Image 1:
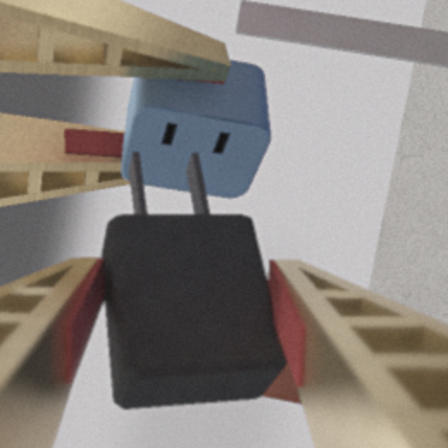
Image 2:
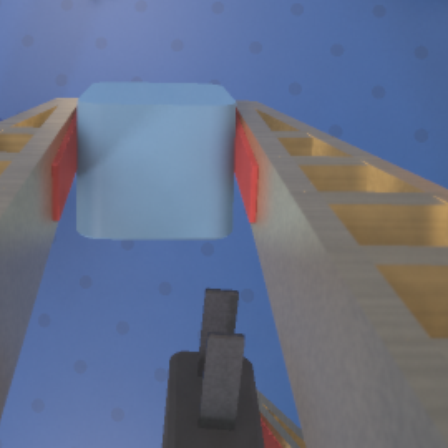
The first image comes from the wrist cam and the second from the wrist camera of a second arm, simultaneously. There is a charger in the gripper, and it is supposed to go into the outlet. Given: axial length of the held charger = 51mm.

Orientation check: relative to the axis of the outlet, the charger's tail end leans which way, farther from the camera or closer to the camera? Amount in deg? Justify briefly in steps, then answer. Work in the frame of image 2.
Tip at [224, 311]
20 mm back along its center line: [213, 405]
If it were straight, that would be at [221, 418]
The difference has a component of 11.1 px farther from the camera
At about 3.34 px/mm, that's 11.1 / 3.34 = 3.3 mm
Its tail end leans asin(3.3 / 20) = 9° that way, so its tip points closer to the camera
Answer: Farther, 9 degrees
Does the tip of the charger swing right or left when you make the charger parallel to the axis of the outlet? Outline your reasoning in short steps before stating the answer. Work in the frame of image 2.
Tip at [224, 311]
20 mm back along its center line: [213, 405]
If it were straight, that would be at [221, 418]
The difference has a component of 7.5 px left
At about 5.45 px/mm, that's 7.5 / 5.45 = 1.4 mm
Its tail end leans asin(1.4 / 20) = 4° that way, so its tip points right
Answer: Left
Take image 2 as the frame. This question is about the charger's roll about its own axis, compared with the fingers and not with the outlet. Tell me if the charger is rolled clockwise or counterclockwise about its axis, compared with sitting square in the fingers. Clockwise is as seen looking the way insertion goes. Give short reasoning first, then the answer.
Across its tip, its midline runs from [206, 309] to [241, 312]
Square in the fingers, that would run from [207, 307] to [241, 314]
So it's rolled about 11° clockwise
Answer: Clockwise
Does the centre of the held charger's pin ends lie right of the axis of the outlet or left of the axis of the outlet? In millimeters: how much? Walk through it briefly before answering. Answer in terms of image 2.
Tip at [224, 311], outlet at [186, 212]
Gap along the axis ≈ 15.3 mm
Pushed straight in, it lands at [226, 227]
Its miss has a component of 39.8 px right
Scale that way ≈ 5.42 px/mm
Offset = 39.8 / 5.42 = 7.3 mm
Answer: Right, 7.3 mm
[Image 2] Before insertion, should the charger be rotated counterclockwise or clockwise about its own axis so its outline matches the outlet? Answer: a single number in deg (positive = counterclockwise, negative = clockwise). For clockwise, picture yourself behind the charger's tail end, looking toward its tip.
-2
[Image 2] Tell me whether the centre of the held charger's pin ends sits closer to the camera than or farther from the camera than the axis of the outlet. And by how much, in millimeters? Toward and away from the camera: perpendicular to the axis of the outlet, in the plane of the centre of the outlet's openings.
Closer, 8.1 mm
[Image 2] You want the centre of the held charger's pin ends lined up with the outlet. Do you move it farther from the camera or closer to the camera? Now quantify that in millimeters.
Farther, 8.1 mm
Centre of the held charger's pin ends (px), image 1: [163, 160]
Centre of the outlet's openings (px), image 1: [195, 138]
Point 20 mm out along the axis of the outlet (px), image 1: [195, 203]
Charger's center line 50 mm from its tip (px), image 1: [199, 386]
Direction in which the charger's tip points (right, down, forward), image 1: [-0.15, -0.82, 0.56]
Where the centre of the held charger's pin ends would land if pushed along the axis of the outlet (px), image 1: [165, 111]
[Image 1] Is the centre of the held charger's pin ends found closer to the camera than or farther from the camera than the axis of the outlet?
Closer
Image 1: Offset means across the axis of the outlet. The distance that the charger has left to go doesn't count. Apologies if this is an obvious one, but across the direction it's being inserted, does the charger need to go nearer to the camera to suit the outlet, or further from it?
further
